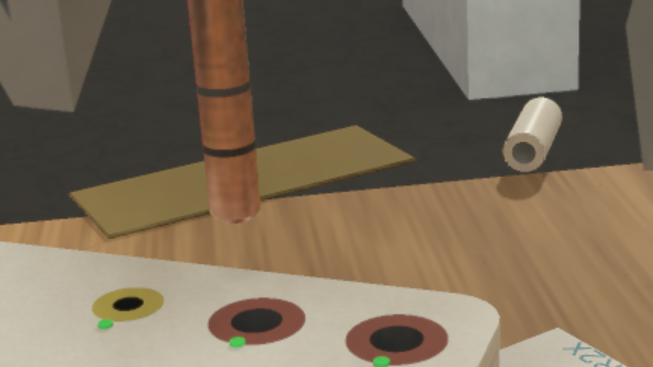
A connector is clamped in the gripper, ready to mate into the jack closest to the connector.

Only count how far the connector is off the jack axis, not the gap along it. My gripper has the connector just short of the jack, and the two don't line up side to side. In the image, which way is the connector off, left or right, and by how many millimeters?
Left, 1 mm
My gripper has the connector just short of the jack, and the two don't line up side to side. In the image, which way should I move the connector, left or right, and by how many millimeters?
Right, 1 mm
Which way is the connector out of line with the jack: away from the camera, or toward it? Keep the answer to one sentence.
It is out of line toward the camera.
